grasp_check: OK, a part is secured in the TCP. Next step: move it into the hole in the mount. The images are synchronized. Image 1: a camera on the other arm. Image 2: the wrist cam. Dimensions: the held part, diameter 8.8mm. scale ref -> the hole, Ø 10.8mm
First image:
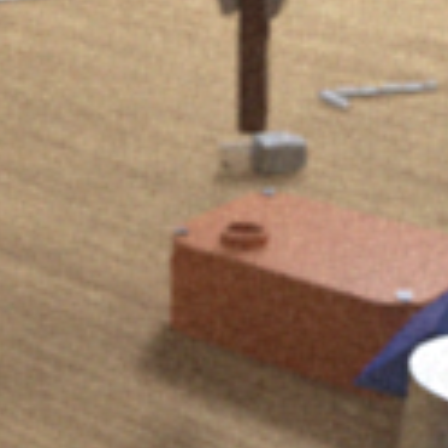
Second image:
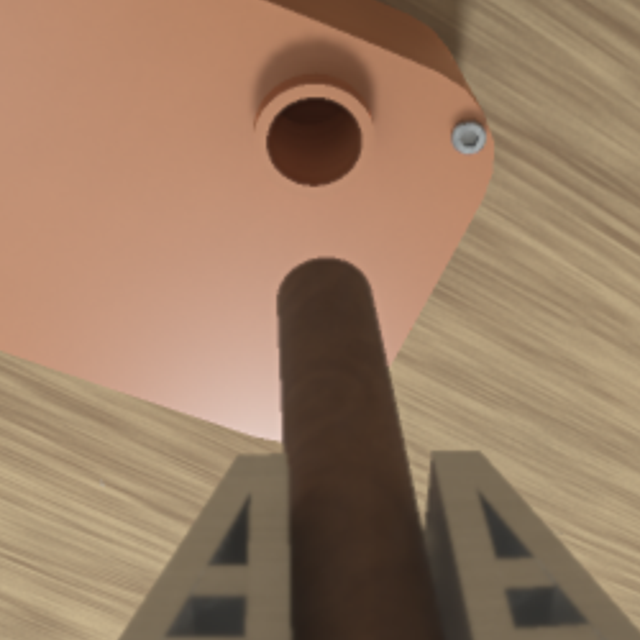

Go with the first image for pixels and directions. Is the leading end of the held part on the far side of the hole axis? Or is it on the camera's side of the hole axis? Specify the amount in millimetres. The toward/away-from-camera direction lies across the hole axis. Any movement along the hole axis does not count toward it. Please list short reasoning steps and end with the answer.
The first image: tip at [251, 131], hole at [244, 228]
The second image: tip at [324, 297], hole at [314, 142]
Let g be the gap along the axis, d the offset away from the first image's camera, and s the offset to the right in the first image
s ≈ 0.8 mm
In the first image it looks 26.6 mm out along the axis: 0.94 g + 0.35 d = 26.6
In the second image it looks 14.1 mm out along the axis: 0.36 g + 0.93 d + 0.08 s = 14.1
Solving: g = 26.5 mm, d = 4.8 mm
Answer: far side, 4.8 mm

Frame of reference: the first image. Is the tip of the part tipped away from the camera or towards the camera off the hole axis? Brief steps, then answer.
If it were straight, the part would be seen about 74° from end-on
It's seen about 72° from end-on
Its back end leans 74 - 72 = 2° towards the camera, so its tip points away from the camera
Answer: away

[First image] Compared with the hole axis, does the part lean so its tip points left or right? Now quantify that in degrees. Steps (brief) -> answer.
Tip at [251, 131]
30 mm back along its center line: [253, 22]
If it were straight, that would be at [256, 21]
The difference has a component of 2.8 px left
At about 3.76 px/mm, that's 2.8 / 3.76 = 0.7 mm
Its back end leans asin(0.7 / 30) = 1° that way, so its tip points right
Answer: right, 1°

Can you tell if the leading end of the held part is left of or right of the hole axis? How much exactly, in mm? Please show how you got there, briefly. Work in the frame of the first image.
Tip at [251, 131], hole at [244, 228]
Gap along the axis ≈ 26.5 mm
Pushed straight in, it lands at [247, 222]
Its miss has a component of 3.0 px right
Scale that way ≈ 3.58 px/mm
Offset = 3.0 / 3.58 = 0.8 mm
Answer: right, 0.8 mm

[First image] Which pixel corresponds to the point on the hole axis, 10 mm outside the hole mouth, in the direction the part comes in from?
[246, 194]

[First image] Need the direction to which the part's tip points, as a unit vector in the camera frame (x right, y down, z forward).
[-0.02, 0.93, 0.36]

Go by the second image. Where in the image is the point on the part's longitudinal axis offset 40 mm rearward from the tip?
[363, 613]

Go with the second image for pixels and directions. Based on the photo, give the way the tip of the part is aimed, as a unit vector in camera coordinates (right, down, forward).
[-0.02, -0.49, 0.87]

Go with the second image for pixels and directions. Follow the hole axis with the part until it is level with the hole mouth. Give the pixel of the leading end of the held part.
[314, 182]

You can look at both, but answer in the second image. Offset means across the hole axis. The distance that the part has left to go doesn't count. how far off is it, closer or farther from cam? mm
farther, 4.9 mm
